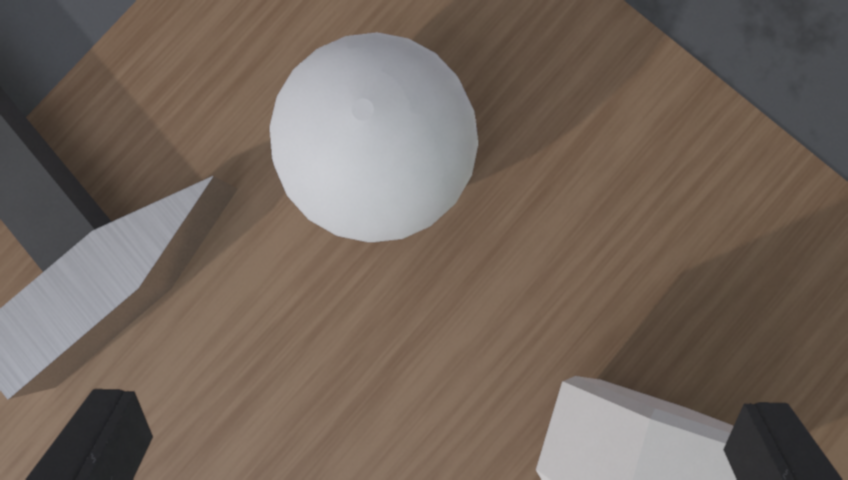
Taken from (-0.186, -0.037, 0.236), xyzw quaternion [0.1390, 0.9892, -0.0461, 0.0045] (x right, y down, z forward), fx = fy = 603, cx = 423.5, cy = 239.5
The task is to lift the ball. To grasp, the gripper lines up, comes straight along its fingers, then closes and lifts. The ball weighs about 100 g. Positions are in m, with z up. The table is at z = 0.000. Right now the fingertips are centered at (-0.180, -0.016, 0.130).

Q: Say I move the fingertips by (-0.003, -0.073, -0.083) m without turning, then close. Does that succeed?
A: Yes

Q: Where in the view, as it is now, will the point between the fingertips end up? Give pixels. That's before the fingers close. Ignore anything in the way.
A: (381, 139)

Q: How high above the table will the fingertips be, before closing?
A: 0.047 m

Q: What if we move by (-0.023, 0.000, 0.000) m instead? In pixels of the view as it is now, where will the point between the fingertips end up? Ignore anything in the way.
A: (564, 382)

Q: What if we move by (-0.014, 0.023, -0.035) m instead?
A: (522, 471)
